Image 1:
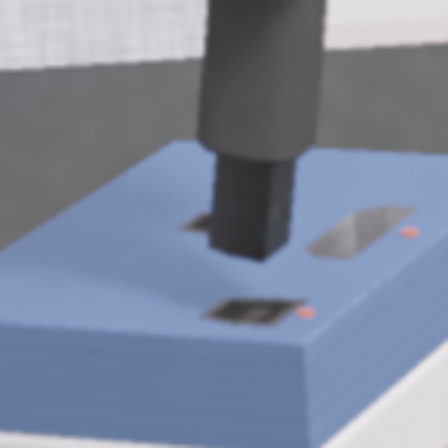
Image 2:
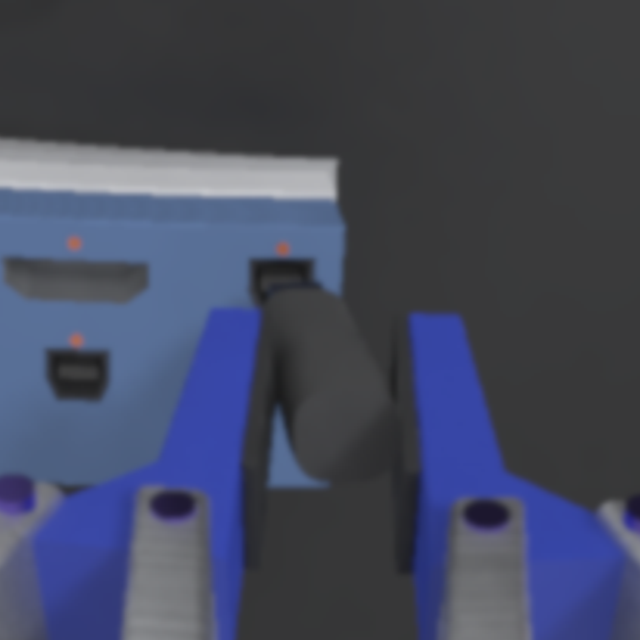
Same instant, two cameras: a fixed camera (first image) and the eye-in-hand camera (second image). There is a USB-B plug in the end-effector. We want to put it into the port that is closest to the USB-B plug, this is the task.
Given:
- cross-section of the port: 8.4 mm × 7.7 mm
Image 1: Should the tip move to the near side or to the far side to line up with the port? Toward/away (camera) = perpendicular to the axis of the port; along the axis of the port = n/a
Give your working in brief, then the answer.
Image 1: tip at (246, 248), port at (251, 310)
Image 2: tip at (294, 303), port at (281, 286)
Let g be the gap along the axis, d the offset away from image 1's camera, and s the offset to the right in image 1
s ≈ 0.0 mm
In image 1 it looks 7.0 mm out along the axis: 0.96 g + 0.29 d = 7.0
In image 2 it looks 1.4 mm across the axis (right is positive): -0.98 d - 0.18 s = 1.4
Solving: g = 7.7 mm, d = -1.4 mm
Answer: far side
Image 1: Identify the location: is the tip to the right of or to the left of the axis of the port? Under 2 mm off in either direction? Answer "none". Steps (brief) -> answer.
Tip at (246, 248), port at (251, 310)
Gap along the axis ≈ 7.7 mm
Pushed straight in, it lands at (251, 314)
Its miss has a component of 0.4 px left
Scale that way ≈ 8.86 px/mm
Offset = 0.4 / 8.86 = 0.0 mm
Answer: none
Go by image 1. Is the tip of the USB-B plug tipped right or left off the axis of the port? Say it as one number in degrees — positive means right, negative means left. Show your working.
Tip at (246, 248)
20 mm back along its center line: (261, 75)
If it were straight, that would be at (235, 72)
The difference has a component of 26.0 px right
At about 9.1 px/mm, that's 26.0 / 9.1 = 2.9 mm
Its tail end leans asin(2.9 / 20) = 8° that way, so its tip points left
Answer: -8
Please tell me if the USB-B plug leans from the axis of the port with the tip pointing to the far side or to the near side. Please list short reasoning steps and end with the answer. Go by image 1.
If it were straight, the USB-B plug would be seen about 74° from end-on
It's seen about 71° from end-on
Its tail end leans 74 - 71 = 3° to the near side, so its tip points to the far side
Answer: far side
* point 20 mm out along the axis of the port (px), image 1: (239, 137)
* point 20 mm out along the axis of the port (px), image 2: (294, 343)
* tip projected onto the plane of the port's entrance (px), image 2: (289, 283)
